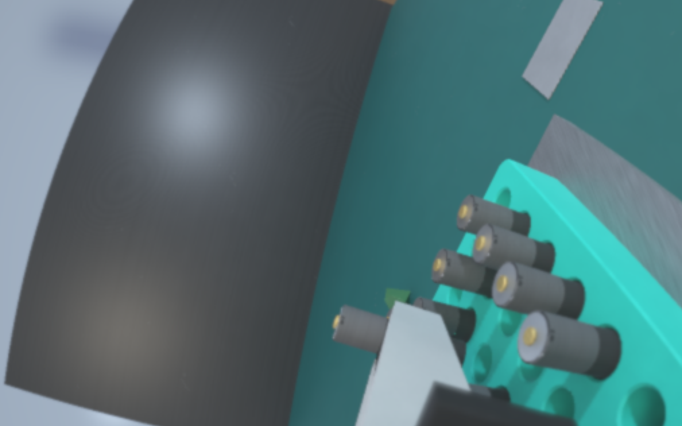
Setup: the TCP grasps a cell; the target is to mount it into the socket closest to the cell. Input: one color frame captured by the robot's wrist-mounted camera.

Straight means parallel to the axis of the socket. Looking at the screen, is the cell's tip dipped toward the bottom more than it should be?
Yes

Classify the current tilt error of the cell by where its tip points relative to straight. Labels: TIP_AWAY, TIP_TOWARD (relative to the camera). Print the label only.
TIP_TOWARD

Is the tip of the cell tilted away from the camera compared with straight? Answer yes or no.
no
